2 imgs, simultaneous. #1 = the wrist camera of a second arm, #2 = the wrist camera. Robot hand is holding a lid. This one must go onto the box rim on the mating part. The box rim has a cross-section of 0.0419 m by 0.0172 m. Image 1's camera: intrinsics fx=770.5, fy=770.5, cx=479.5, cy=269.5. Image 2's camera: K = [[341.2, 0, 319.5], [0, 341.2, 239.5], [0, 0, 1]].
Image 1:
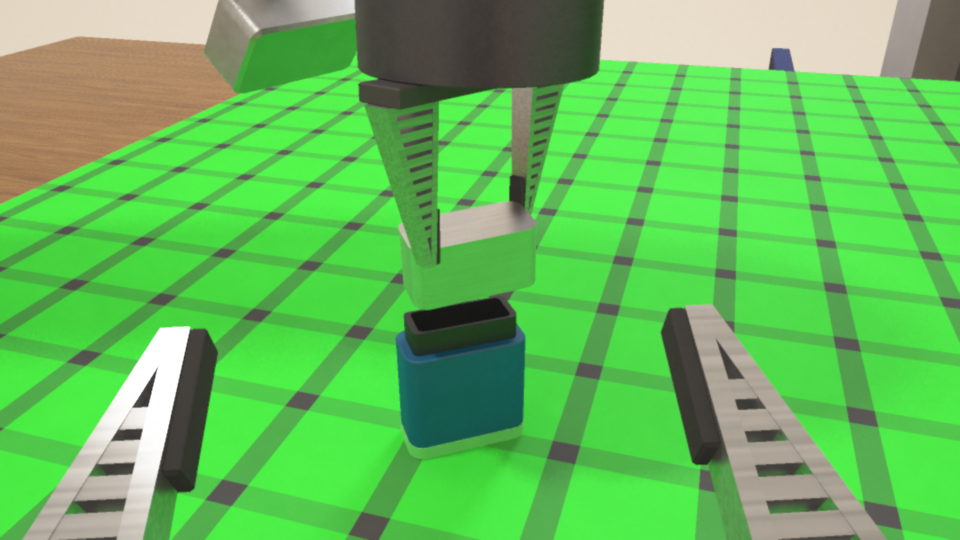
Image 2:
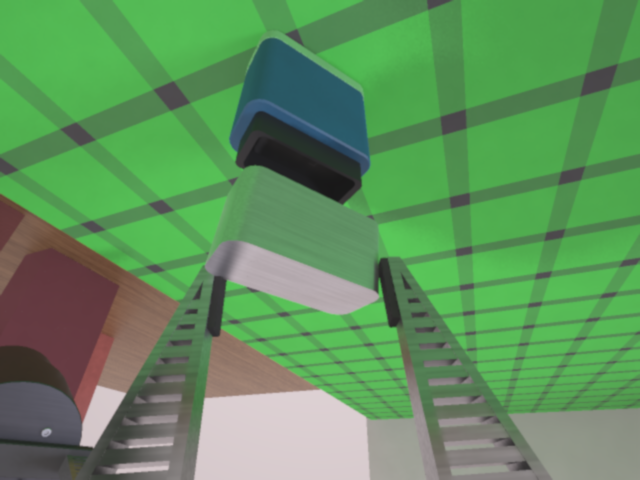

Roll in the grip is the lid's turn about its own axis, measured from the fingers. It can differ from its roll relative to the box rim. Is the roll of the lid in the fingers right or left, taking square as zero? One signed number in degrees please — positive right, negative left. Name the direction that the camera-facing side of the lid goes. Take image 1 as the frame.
-31

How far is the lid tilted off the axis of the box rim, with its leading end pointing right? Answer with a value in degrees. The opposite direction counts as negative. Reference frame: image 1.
1

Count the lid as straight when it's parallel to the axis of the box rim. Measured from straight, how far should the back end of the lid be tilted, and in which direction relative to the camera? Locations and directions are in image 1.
5°, away from the camera

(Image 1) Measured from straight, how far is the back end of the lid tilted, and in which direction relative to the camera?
5°, toward the camera

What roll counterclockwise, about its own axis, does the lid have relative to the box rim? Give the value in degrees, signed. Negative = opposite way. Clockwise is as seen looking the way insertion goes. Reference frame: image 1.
1

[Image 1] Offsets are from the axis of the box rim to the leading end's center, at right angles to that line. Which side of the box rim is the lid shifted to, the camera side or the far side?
The camera side, 0.9 mm.

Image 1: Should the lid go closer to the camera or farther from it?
Farther
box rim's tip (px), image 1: (460, 314)
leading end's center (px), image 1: (469, 282)
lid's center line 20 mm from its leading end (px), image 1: (467, 236)
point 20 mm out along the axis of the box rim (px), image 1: (459, 268)
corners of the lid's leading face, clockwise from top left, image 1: (400, 280), (516, 255), (540, 285), (417, 313)
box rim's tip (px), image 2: (300, 174)
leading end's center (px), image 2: (304, 213)
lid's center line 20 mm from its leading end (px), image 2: (296, 268)
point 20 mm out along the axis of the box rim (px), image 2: (297, 220)
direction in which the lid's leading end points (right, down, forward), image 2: [0.09, -0.83, 0.55]
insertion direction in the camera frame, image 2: [0.01, -0.81, 0.58]
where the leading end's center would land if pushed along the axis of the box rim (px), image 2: (306, 182)
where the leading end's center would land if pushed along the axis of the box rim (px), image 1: (470, 315)

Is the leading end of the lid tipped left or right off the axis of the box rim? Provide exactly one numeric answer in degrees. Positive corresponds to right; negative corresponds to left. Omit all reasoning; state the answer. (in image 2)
4

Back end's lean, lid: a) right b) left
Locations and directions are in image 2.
b
